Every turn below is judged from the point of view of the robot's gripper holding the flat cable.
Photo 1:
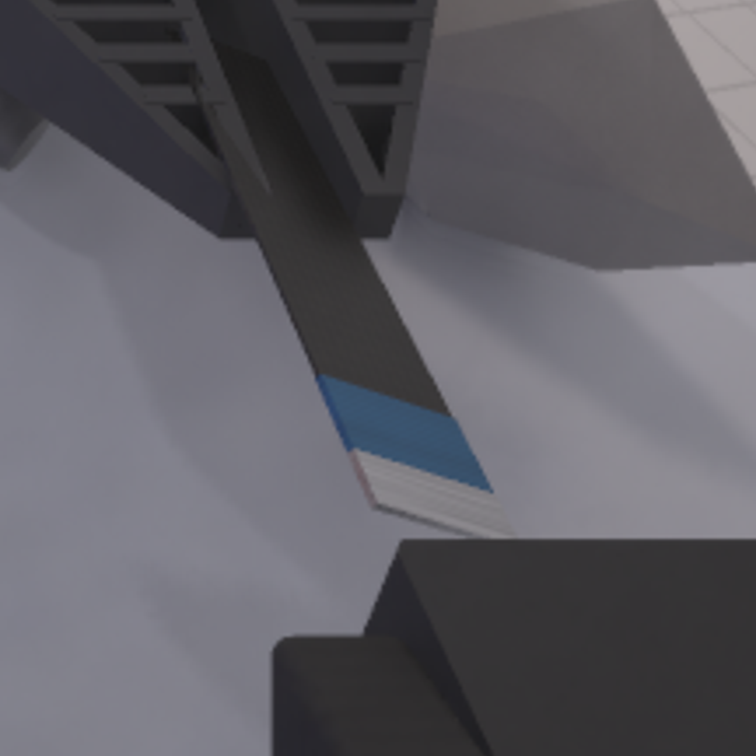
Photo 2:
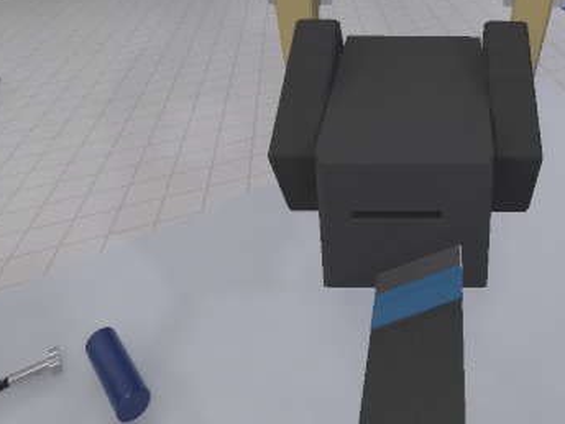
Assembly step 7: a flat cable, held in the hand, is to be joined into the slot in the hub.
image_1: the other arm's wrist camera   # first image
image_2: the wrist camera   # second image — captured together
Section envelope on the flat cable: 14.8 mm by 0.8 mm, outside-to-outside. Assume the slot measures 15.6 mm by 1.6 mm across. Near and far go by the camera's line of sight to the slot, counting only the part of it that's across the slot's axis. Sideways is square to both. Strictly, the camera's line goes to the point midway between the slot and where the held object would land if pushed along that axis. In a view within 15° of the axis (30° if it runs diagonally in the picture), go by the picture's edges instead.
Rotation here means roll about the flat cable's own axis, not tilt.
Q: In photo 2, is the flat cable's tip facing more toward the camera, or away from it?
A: away
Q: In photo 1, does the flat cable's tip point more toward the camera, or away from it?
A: toward
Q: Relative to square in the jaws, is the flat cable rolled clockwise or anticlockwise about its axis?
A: anticlockwise
